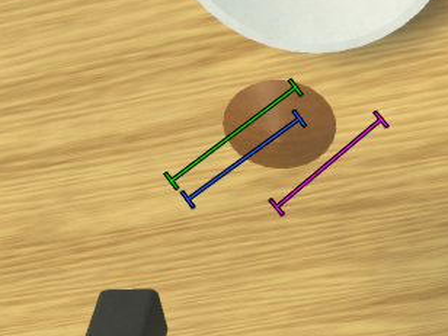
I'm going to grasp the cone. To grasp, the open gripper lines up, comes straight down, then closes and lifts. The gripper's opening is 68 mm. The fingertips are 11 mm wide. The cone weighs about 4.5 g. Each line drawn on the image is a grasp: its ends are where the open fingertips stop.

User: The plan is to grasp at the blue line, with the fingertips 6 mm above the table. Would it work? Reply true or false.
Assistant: false
